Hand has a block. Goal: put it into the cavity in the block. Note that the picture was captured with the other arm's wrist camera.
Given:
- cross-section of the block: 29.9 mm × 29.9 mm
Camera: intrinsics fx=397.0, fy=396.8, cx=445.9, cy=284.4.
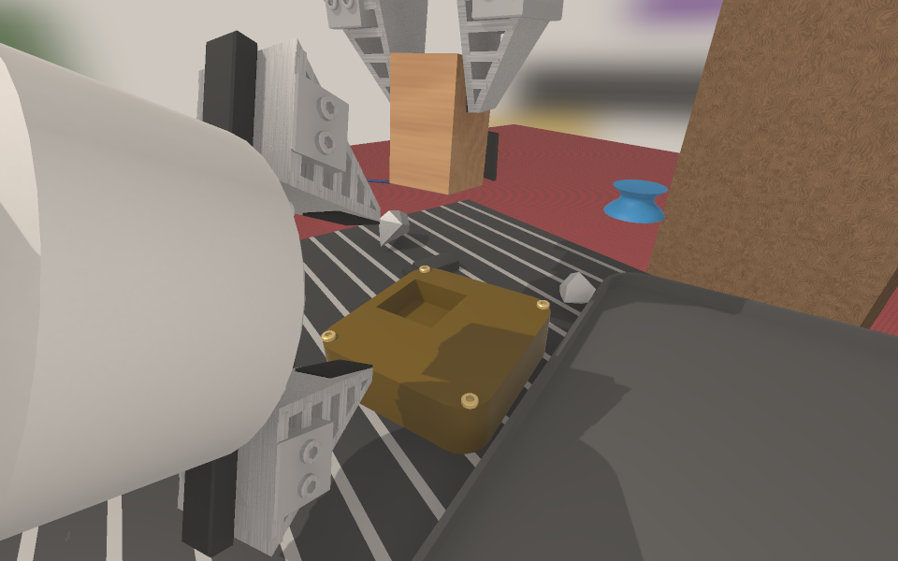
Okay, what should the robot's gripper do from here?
Swing the block's rear end 4.2 deg left and 4.9 deg towards the camera, pivoting on its tip. Move the block 8 mm left and 11 mm towards the camera. Then guide it straight in.
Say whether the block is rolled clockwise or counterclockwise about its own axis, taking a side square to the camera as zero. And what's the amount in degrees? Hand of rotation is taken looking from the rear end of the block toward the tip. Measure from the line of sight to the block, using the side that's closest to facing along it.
clockwise, 32.6 deg
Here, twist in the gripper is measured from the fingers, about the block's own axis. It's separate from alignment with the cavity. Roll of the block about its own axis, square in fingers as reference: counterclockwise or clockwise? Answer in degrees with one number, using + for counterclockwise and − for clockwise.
+0.1
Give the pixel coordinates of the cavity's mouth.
(422, 301)
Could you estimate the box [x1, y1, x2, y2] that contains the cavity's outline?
[375, 279, 467, 328]
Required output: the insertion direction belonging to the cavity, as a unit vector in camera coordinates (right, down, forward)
[0.01, 0.86, 0.50]
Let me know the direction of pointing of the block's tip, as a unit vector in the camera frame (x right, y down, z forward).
[-0.06, 0.90, 0.42]
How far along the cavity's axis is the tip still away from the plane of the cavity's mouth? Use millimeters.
54 mm
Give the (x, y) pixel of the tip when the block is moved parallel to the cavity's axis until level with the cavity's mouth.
(439, 288)
